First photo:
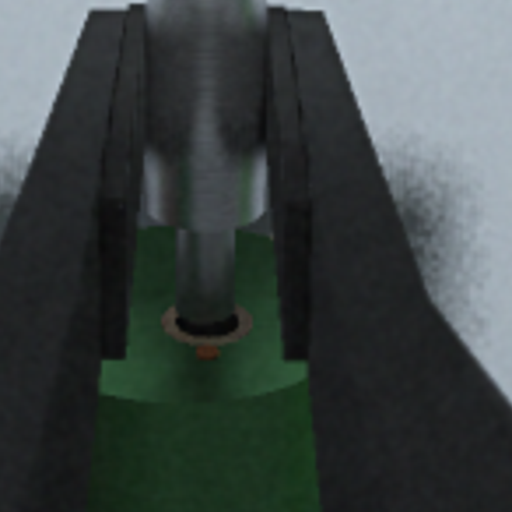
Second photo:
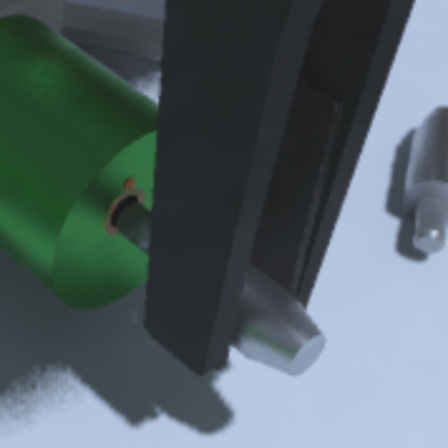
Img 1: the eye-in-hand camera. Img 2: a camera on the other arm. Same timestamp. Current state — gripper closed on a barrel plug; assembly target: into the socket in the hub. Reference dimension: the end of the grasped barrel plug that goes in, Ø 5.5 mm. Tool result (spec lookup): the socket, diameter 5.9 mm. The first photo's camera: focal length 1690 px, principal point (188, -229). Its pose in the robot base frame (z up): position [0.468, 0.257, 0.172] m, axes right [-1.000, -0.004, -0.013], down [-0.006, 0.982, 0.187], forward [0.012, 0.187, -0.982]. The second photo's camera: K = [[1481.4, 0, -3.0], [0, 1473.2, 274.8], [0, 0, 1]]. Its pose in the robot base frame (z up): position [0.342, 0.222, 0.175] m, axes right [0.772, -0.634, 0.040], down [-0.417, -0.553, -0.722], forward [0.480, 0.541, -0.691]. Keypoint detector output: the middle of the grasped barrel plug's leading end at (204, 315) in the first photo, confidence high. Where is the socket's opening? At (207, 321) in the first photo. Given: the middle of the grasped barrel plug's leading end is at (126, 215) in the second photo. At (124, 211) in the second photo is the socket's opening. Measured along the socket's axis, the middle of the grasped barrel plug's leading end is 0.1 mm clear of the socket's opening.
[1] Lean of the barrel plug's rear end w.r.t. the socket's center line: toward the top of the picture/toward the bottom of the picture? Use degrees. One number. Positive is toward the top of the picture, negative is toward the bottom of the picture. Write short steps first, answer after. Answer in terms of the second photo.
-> Tip at (126, 215)
30 mm back along its center line: (271, 327)
If it were straight, that would be at (271, 327)
The difference has a component of 0.0 px toward the bottom of the picture
At about 7.13 px/mm, that's 0.0 / 7.13 = 0.0 mm
Its rear end leans asin(0.0 / 30) = 0° that way
So: 0
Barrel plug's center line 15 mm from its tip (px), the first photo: (205, 162)
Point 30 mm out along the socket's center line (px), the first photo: (209, 7)
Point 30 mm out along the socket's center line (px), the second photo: (270, 324)
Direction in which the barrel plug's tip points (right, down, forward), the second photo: [-0.63, -0.55, 0.54]
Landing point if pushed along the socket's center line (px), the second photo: (125, 214)
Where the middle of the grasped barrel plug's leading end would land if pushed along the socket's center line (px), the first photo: (204, 317)
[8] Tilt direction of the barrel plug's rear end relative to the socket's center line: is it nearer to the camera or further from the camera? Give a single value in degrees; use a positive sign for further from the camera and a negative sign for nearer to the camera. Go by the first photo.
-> 0
